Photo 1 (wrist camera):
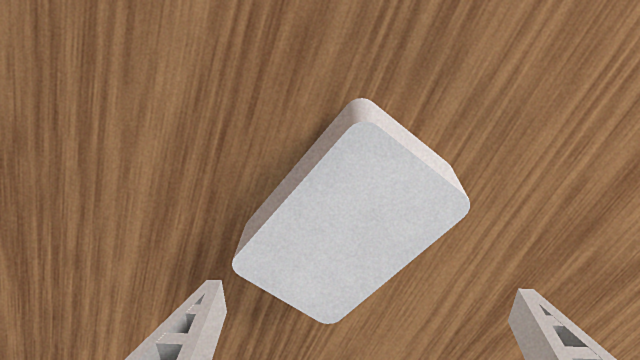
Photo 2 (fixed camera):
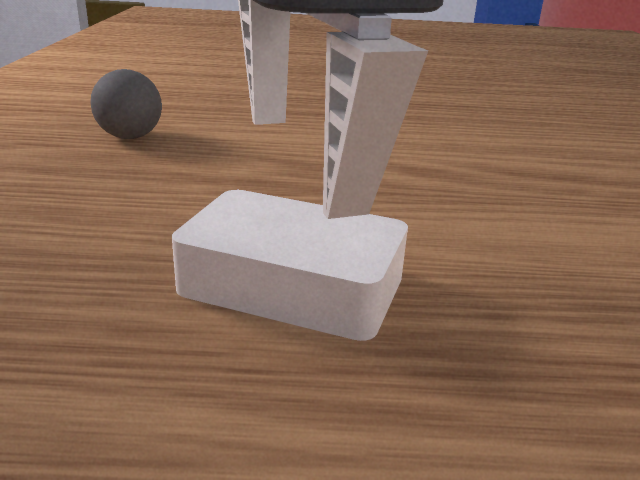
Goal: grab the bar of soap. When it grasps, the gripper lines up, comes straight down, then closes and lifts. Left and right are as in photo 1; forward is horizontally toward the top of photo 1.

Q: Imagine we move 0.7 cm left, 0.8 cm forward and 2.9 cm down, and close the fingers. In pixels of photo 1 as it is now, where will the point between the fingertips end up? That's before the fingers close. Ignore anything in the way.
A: [344, 225]

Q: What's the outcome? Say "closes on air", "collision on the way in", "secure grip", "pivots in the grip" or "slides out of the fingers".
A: secure grip
